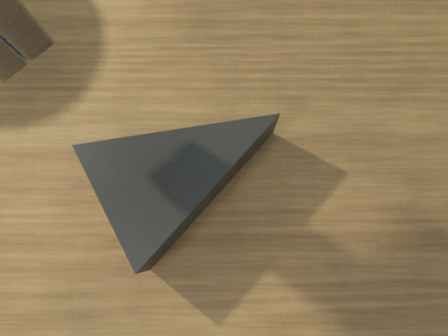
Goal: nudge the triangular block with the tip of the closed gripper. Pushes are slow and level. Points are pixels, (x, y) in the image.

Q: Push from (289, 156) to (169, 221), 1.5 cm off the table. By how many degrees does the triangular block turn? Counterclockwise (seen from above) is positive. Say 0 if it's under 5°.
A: -7
